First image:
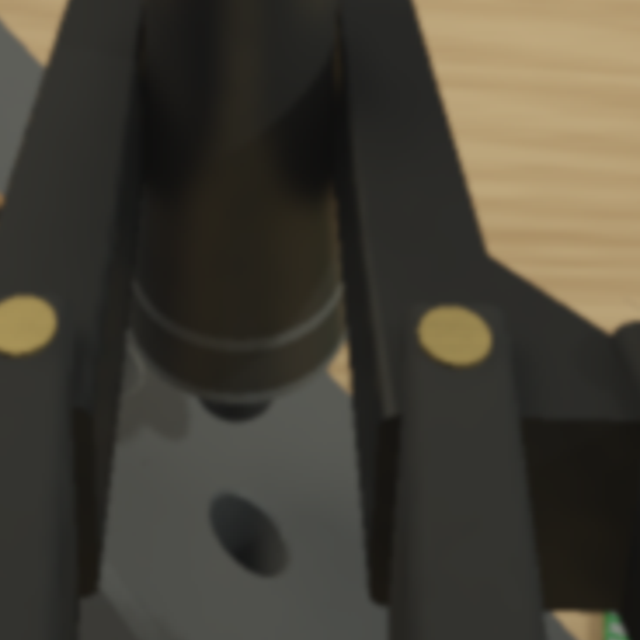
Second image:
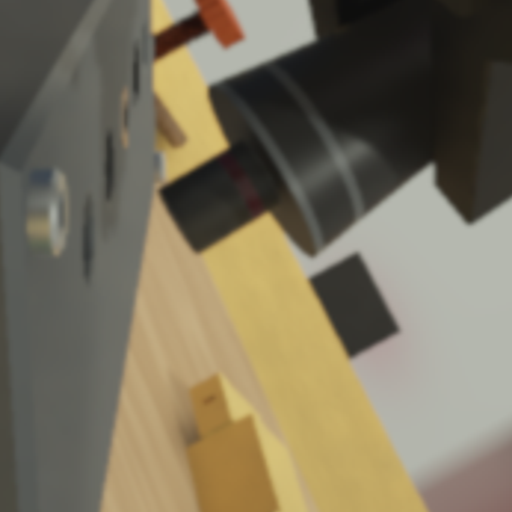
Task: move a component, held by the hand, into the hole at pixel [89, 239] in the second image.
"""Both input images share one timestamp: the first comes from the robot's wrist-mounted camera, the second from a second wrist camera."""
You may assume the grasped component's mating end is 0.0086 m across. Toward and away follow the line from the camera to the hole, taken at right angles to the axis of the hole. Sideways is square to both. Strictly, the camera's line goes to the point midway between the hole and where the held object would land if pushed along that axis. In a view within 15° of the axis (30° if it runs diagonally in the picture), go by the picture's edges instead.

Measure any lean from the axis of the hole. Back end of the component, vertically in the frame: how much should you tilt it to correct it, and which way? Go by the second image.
31°, down
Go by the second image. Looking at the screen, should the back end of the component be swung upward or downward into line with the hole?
downward
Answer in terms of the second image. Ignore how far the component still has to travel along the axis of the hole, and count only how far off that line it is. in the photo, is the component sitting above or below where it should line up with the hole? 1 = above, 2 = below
1
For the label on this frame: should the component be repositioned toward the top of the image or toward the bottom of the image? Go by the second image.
Bottom
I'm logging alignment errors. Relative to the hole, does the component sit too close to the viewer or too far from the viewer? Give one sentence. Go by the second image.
It sits too far from the viewer.
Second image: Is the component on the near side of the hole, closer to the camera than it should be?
No
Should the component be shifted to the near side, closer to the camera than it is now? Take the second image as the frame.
Yes
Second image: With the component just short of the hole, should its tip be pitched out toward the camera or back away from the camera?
Back away from the camera
